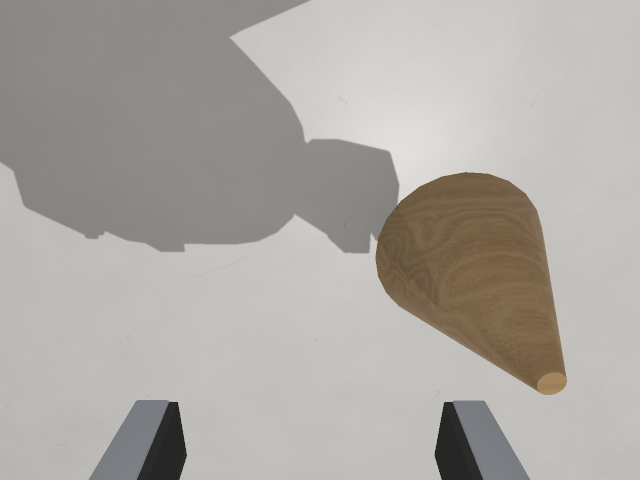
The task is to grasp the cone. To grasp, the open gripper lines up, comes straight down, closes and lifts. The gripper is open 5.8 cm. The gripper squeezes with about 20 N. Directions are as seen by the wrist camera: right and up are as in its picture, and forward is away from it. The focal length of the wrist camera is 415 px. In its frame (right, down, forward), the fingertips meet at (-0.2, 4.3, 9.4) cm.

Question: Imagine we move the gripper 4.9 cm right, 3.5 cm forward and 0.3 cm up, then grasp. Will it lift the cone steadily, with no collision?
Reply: No

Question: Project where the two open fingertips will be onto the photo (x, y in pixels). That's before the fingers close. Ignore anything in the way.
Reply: (379, 367) and (563, 368)

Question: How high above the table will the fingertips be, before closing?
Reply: 4.1 cm

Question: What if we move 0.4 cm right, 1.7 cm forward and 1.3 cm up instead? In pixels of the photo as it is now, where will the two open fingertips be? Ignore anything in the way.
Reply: (218, 350) and (435, 351)

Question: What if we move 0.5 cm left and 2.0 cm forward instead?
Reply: (188, 395) and (399, 395)
